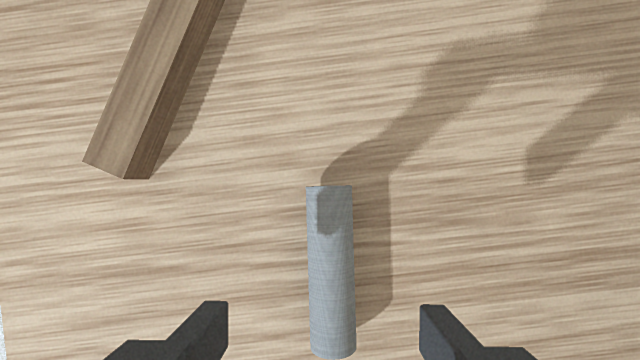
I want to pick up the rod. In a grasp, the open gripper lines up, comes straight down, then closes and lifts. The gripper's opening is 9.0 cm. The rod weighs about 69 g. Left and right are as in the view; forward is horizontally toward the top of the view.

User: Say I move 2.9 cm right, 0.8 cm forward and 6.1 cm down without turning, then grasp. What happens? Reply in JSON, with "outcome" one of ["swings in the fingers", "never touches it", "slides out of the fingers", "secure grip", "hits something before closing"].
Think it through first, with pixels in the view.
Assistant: Open fingertips: (299, 269) and (433, 271)
Their height above the table: 1.0 cm
Way in: clear.
The fingers overlap it by 2.1 cm from their tips.
Width at the pads: 2.9 cm
Once gripped, the pads press on it head-on.
Weight: about 69 g
Center of mass: (331, 266), 0.4 cm horizontally from the middle of where it's gripped
The pads can hold that.
Answer: {"outcome": "secure grip"}
